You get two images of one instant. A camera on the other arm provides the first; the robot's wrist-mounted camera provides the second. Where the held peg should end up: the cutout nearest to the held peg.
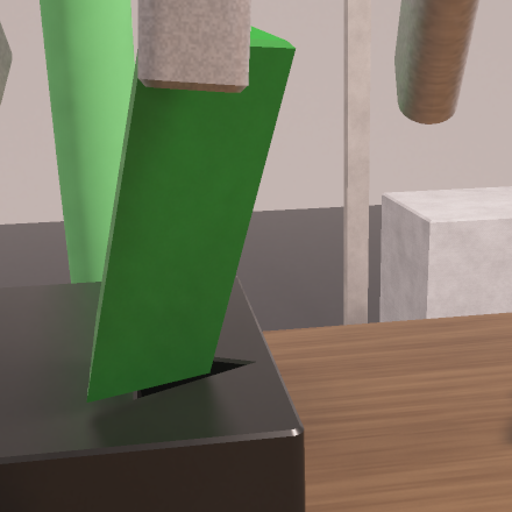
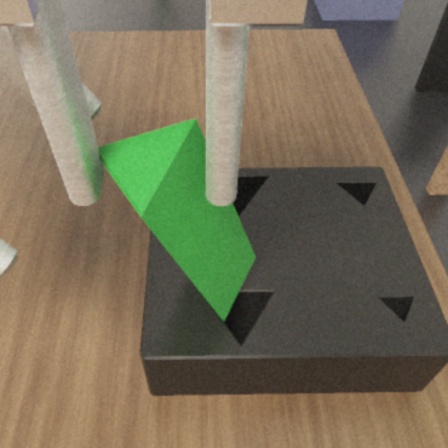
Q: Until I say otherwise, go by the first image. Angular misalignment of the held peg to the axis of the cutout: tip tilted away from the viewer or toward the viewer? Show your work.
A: If it were straight, the held peg would be seen about 69° from end-on
It's seen about 51° from end-on
Its upper end leans 69 - 51 = 18° toward the viewer, so its tip points away from the viewer
Final answer: away
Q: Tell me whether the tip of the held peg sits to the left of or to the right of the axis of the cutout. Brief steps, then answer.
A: Tip at (131, 365), cutout at (175, 368)
Gap along the axis ≈ 5.2 mm
Pushed straight in, it lands at (132, 382)
Its miss has a component of 43.6 px to the left
Scale that way ≈ 3.41 px/mm
Offset = 43.6 / 3.41 = 12.8 mm
Final answer: left
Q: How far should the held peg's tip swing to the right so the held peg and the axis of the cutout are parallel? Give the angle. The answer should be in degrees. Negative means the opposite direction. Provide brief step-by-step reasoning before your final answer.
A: Tip at (131, 365)
50 mm back along its center line: (160, 215)
If it were straight, that would be at (114, 192)
The difference has a component of 43.9 px to the right
At about 3.89 px/mm, that's 43.9 / 3.89 = 11.3 mm
Its upper end leans asin(11.3 / 50) = 13° that way, so its tip points to the left
Final answer: +13
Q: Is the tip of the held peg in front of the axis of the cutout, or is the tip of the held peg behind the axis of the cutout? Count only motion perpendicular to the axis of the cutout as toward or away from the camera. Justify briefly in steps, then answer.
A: The first image: tip at (131, 365), cutout at (175, 368)
The second image: tip at (222, 283), cutout at (238, 307)
Let g be the gap along the axis, d the offset away from the first image's camera, and s the offset to the right in the first image
s ≈ -12.8 mm
In the first image it looks 1.7 mm out along the axis: 0.93 g + 0.36 d + 0.01 s = 1.7
In the second image it looks -10.1 mm across the axis (right is positive): 0.99 d + 0.15 s = -10.1
Solving: g = 5.2 mm, d = -8.3 mm
Final answer: in front
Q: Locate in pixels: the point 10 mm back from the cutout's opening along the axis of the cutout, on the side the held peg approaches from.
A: (173, 337)
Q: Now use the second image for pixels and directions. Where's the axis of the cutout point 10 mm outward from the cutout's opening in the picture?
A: (239, 295)
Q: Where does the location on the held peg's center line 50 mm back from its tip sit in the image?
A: (190, 235)
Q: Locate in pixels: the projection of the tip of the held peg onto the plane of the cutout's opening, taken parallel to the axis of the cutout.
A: (221, 289)
